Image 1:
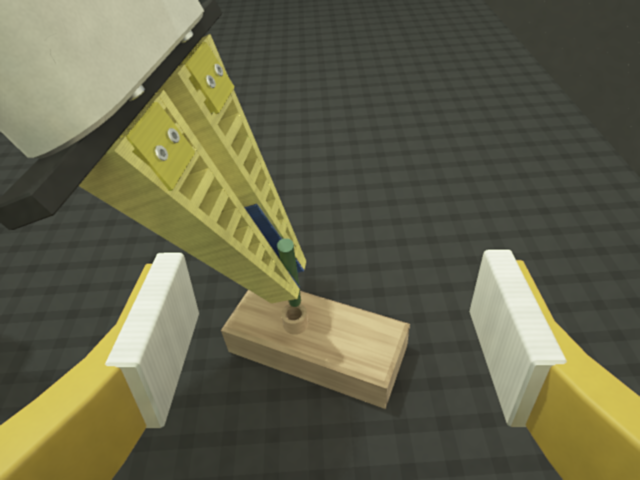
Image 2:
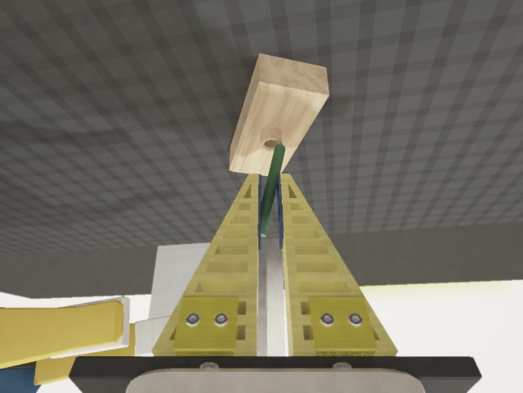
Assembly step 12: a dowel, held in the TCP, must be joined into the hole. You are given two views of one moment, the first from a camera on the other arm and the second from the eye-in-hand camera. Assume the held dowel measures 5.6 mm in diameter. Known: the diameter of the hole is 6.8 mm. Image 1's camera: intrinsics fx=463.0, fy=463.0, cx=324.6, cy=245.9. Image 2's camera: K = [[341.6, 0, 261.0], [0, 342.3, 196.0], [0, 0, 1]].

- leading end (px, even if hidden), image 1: (295, 303)
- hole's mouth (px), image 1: (294, 312)
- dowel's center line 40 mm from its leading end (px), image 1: (287, 256)
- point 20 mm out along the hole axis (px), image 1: (288, 282)
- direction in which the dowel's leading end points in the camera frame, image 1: [0.01, 0.53, 0.85]
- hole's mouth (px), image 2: (271, 144)
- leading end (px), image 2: (280, 144)
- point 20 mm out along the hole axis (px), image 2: (271, 179)
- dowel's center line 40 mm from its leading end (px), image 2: (263, 219)
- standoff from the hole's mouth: 0.3 mm
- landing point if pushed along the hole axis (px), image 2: (280, 144)
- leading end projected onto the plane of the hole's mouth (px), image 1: (295, 303)
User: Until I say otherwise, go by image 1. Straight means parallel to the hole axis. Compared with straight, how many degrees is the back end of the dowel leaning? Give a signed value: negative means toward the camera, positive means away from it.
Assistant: -13.3°
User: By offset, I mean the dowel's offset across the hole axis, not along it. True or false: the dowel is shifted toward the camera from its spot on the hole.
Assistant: False
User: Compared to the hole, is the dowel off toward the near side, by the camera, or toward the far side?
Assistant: Toward the far side, 4.8 mm.
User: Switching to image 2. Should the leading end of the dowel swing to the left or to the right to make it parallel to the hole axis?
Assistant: left
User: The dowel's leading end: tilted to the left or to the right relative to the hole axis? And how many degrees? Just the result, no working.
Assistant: right, 12.9°
